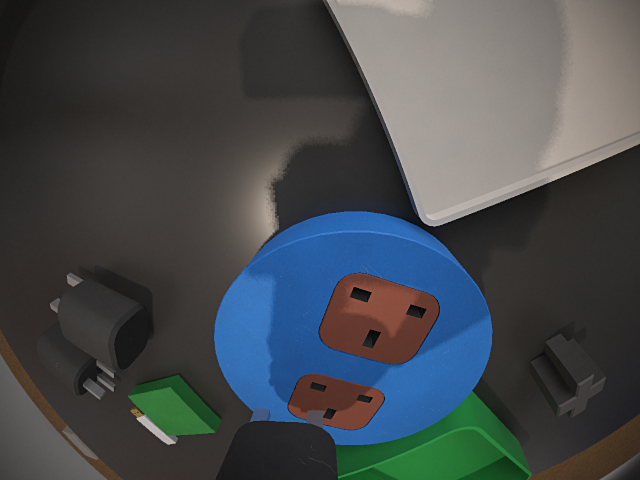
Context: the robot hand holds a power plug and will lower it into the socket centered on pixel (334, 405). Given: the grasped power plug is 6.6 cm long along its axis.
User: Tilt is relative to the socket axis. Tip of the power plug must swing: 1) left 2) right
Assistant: 2
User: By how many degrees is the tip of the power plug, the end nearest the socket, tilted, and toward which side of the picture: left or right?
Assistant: 4° to the left
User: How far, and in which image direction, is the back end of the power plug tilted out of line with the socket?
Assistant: 4° to the right
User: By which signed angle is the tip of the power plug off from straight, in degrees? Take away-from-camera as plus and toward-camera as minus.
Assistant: +19°
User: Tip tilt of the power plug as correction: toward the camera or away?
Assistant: As correction, the tip should be tilted 19° toward the camera.
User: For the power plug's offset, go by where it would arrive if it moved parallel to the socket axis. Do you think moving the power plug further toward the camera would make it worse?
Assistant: No
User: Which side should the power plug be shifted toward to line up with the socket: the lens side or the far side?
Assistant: the lens side
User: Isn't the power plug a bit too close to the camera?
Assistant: No
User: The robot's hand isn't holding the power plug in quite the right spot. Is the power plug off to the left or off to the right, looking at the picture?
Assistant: It's off to the left.
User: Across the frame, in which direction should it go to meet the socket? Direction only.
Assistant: right
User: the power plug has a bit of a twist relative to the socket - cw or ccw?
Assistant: ccw
